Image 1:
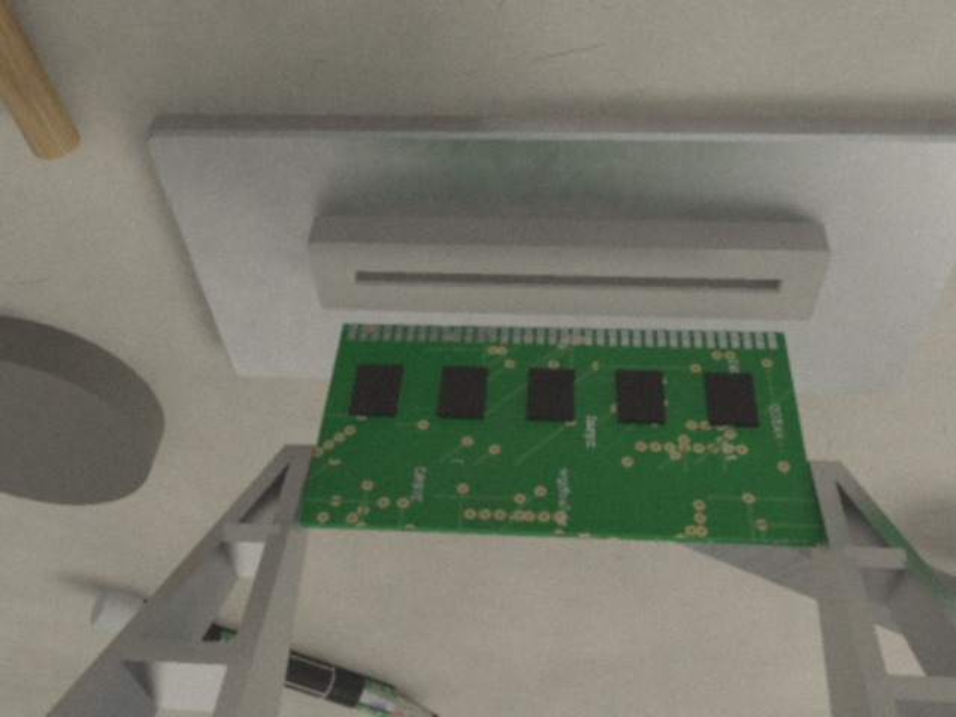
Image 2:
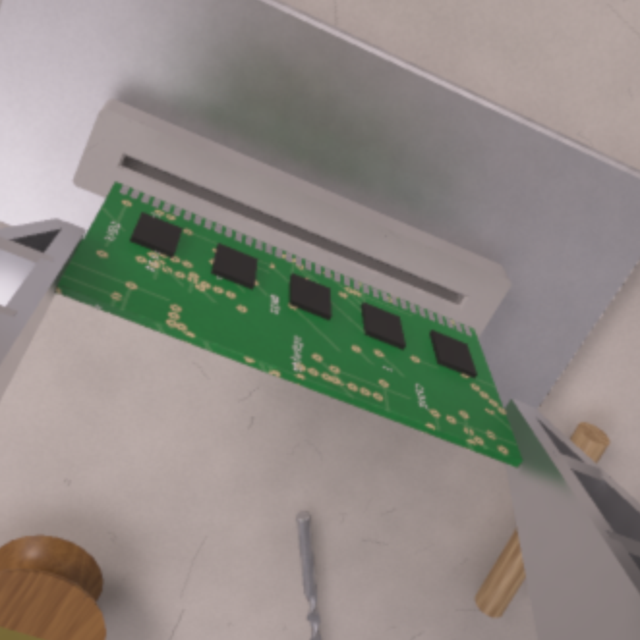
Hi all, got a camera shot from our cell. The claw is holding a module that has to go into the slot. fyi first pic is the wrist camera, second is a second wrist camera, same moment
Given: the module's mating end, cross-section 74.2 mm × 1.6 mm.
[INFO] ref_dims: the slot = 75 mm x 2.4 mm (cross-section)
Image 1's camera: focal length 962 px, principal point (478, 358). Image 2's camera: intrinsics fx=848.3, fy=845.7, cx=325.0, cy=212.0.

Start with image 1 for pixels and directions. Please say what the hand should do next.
It's lined up and straight, so push it straight in.
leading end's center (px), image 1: (559, 330)
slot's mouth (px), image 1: (561, 282)
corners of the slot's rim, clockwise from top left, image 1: (357, 273), (774, 281), (771, 291), (359, 282)
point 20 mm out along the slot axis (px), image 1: (559, 368)
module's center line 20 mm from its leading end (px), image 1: (557, 424)
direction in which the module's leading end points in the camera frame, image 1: [0.07, -0.76, 0.65]
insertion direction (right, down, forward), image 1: [0.08, -0.76, 0.64]
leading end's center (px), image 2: (301, 261)
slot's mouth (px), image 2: (300, 234)
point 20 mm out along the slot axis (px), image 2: (300, 281)
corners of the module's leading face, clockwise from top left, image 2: (123, 183), (467, 325), (463, 331), (120, 191)
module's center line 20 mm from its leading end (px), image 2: (301, 314)
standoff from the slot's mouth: 11.5 mm
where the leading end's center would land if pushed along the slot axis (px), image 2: (300, 235)
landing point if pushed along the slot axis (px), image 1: (560, 281)
